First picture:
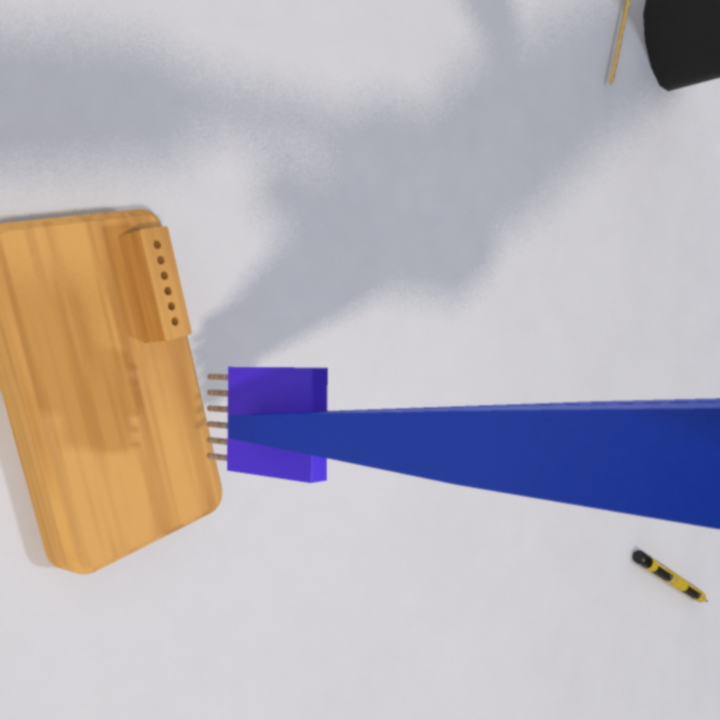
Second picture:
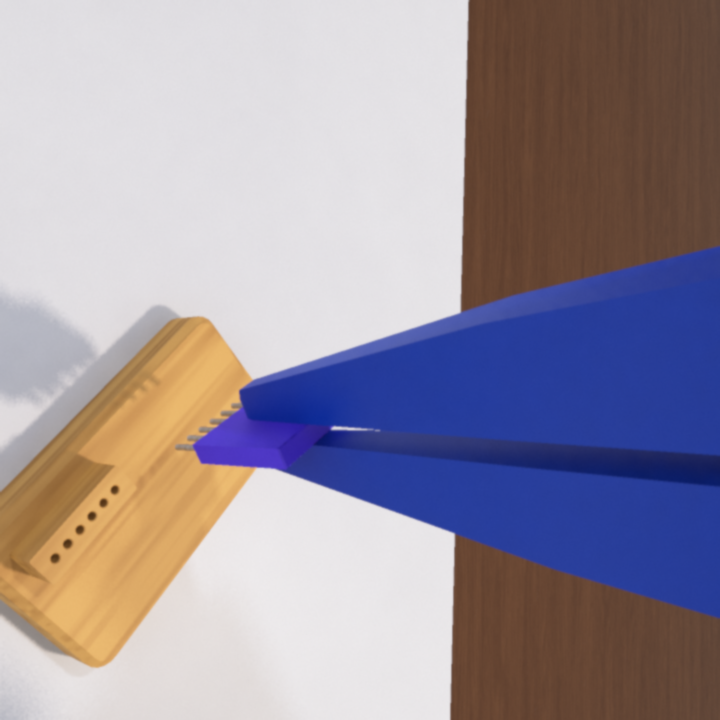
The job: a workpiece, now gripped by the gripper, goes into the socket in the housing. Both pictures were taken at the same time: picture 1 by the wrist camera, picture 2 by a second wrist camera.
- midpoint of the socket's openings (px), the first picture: (166, 283)
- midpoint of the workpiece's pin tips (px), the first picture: (209, 416)
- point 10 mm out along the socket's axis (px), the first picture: (193, 278)
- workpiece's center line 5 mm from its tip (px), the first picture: (223, 417)
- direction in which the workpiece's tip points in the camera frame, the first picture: [-0.76, 0.00, 0.65]
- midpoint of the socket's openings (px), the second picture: (86, 523)
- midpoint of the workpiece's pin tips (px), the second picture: (206, 425)
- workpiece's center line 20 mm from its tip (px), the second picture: (268, 426)
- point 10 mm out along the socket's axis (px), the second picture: (112, 529)
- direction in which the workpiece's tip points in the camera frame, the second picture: [-0.77, 0.04, 0.64]
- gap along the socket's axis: 7.8 mm
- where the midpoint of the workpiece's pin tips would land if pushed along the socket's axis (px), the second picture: (185, 424)
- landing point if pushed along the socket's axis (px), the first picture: (188, 415)
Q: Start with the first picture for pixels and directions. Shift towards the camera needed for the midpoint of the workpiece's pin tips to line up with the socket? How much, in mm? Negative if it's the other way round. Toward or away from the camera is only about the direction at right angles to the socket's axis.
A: +2.6
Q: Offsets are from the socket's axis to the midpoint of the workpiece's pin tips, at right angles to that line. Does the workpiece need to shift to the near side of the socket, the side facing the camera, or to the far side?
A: near
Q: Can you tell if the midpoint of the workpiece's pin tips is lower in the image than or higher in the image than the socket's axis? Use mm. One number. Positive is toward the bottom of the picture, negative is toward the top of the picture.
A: +30.3
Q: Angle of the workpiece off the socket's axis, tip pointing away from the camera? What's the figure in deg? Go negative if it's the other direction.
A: -1
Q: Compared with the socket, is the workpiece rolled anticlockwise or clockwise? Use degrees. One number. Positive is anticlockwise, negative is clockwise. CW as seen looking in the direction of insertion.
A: -15
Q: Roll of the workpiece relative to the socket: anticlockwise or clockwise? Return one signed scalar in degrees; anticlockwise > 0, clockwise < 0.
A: -15
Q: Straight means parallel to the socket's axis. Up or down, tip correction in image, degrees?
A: Down 2°
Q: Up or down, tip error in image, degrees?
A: Up 2°
